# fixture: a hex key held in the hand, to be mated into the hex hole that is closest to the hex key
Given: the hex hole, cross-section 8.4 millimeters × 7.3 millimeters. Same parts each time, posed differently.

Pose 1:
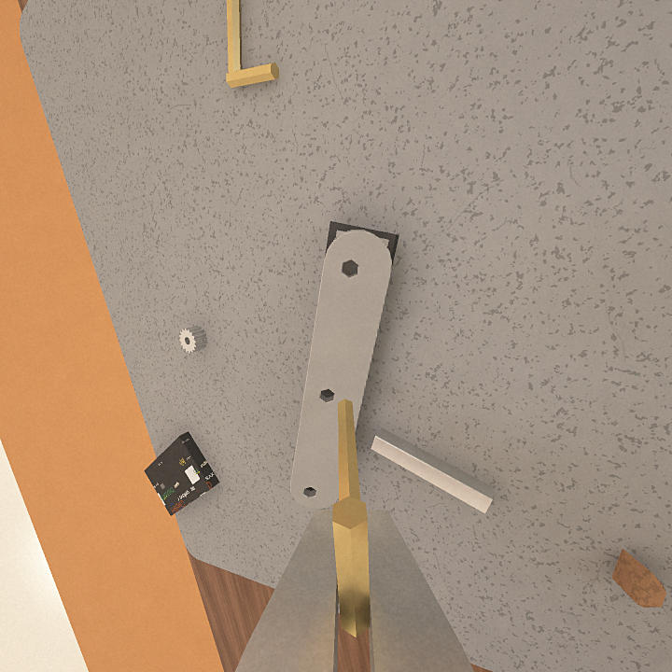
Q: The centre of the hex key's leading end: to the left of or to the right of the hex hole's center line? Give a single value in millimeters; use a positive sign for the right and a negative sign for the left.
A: +9.1
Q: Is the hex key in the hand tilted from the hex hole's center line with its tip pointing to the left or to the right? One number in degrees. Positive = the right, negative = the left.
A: -2

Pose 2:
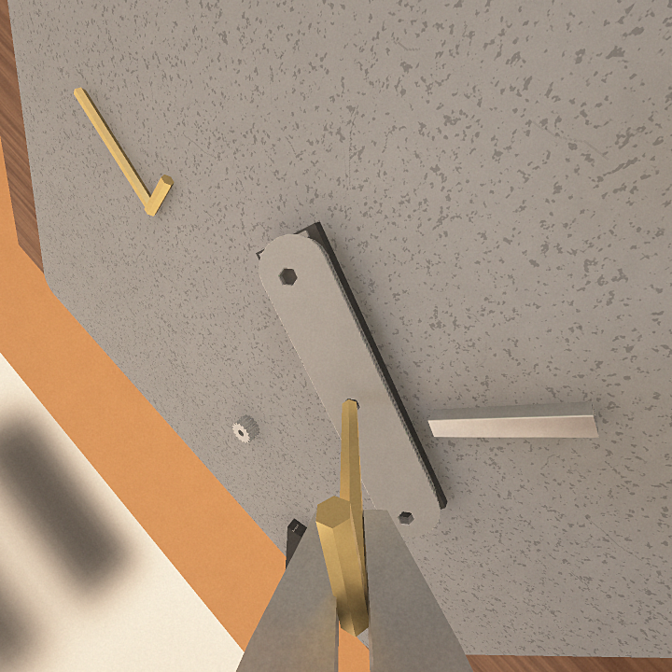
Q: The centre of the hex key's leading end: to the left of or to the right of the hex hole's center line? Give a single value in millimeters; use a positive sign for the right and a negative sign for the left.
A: -0.8
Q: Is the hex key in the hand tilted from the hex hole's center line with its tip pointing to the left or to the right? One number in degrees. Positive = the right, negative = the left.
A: -5

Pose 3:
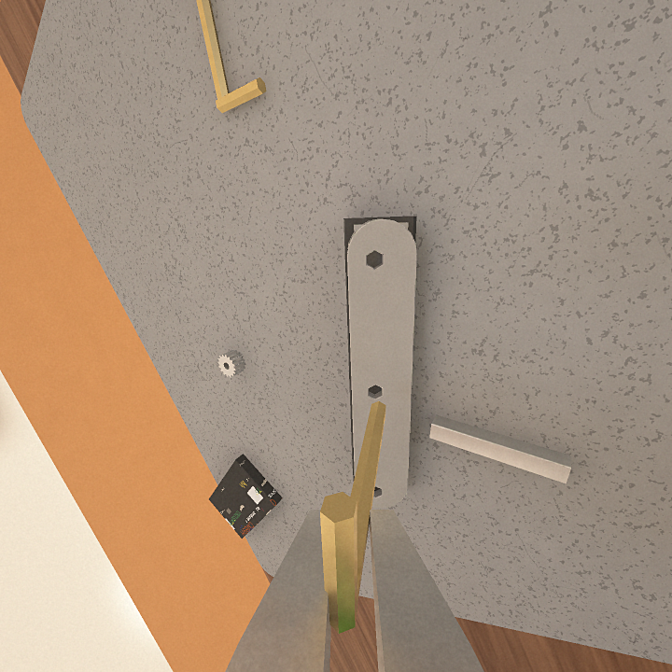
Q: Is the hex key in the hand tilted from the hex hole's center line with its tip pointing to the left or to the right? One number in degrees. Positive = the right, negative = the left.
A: +11

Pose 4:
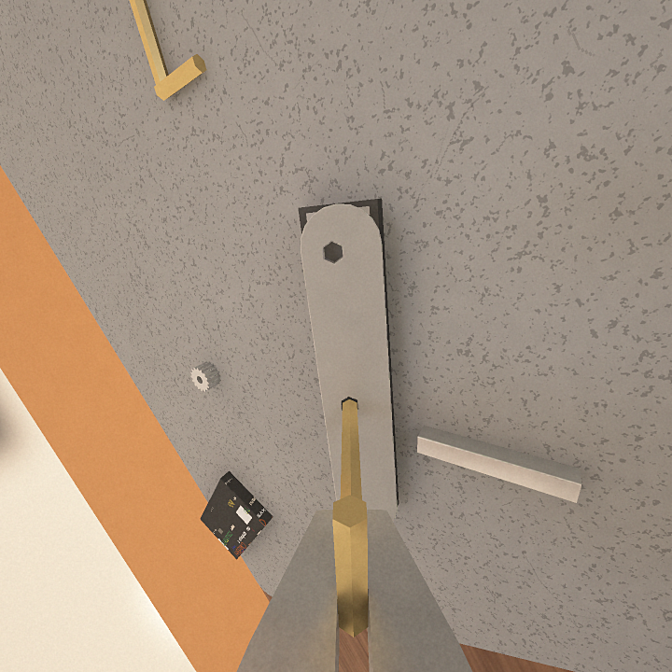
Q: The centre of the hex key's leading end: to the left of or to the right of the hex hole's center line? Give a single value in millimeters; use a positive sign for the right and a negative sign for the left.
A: 0.0
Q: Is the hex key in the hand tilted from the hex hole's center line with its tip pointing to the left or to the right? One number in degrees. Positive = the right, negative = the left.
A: 0
